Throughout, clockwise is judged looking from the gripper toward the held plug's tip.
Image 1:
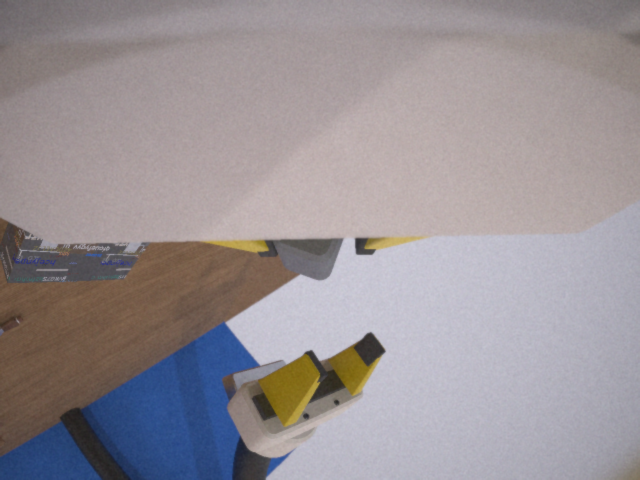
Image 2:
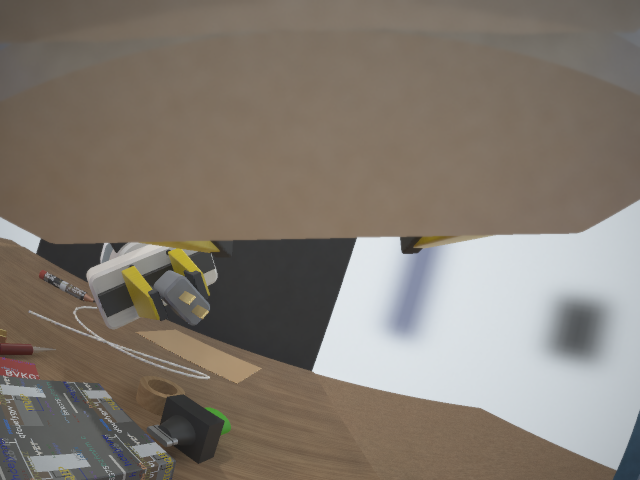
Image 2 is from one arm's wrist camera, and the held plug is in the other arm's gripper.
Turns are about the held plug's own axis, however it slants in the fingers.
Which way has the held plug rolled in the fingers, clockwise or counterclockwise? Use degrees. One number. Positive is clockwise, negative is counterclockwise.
21
